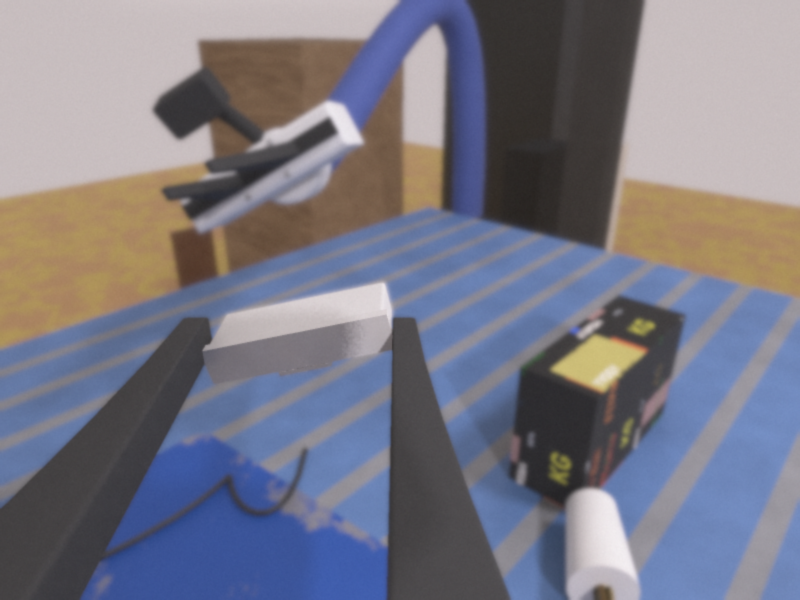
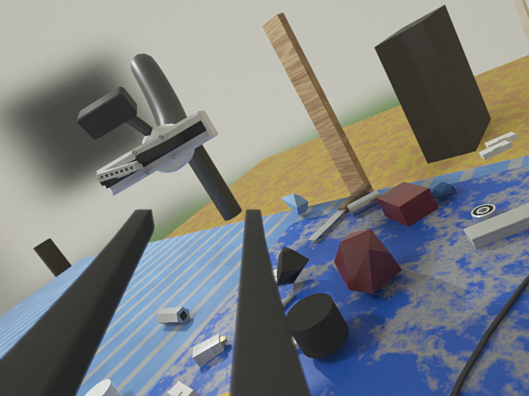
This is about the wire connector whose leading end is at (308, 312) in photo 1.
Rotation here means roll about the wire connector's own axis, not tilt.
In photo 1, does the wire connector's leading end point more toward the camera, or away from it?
Away
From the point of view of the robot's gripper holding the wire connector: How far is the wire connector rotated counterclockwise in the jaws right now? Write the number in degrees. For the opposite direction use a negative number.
13
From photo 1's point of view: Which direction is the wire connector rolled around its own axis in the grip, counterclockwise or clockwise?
Counterclockwise
